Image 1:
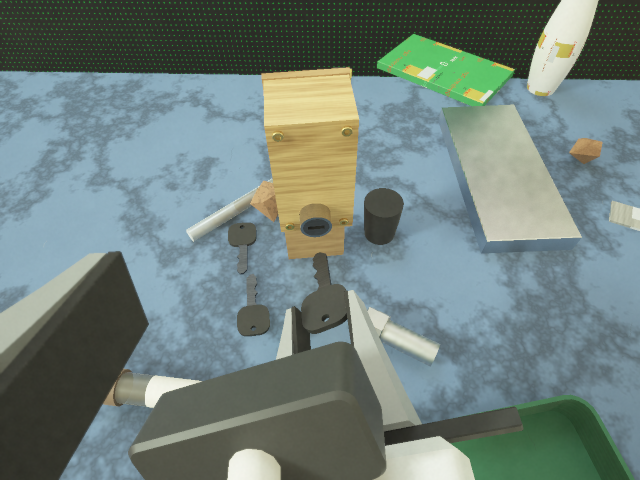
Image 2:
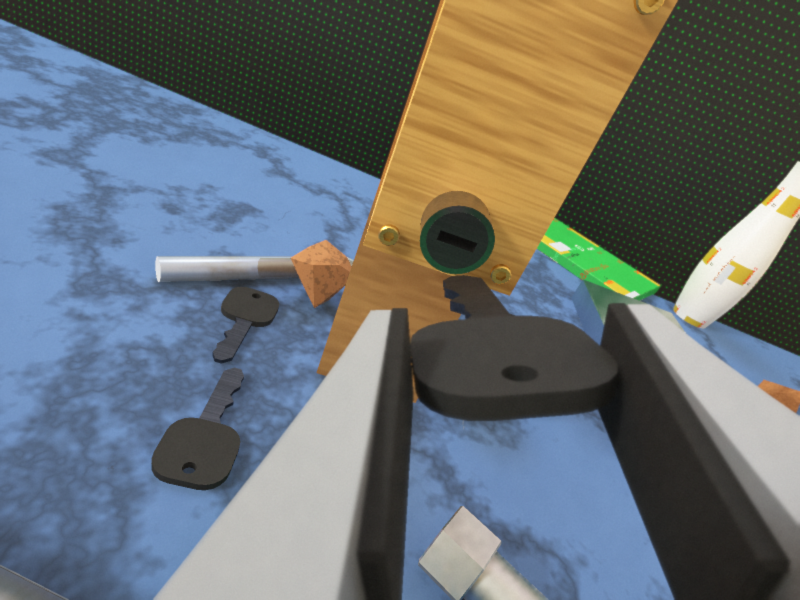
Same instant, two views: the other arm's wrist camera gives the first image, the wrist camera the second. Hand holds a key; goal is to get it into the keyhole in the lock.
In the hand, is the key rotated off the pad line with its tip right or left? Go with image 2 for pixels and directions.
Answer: left
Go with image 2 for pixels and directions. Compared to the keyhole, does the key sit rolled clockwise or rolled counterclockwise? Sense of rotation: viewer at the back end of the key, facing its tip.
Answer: counterclockwise
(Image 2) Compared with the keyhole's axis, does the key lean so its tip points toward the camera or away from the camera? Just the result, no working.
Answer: away
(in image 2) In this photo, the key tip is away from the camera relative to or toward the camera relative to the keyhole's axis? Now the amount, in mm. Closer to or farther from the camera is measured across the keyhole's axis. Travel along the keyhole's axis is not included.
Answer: away, 0.5 mm
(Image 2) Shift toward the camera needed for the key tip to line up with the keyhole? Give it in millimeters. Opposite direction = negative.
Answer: 0.5
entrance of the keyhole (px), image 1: (316,227)
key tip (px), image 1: (318,254)
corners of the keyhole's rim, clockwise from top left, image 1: (307,226), (324,225), (324,228), (307,229)
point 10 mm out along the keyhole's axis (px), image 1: (317,242)
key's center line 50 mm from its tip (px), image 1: (327,327)
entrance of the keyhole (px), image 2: (457,241)
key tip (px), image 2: (457,279)
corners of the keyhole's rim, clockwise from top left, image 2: (440,230), (477,243), (473,252), (436,239)
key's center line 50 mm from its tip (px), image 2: (531,404)
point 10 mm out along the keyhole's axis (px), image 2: (458,260)
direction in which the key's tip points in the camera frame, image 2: [-0.04, -0.30, 0.95]
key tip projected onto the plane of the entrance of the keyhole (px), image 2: (454,243)
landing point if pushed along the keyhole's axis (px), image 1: (315,228)
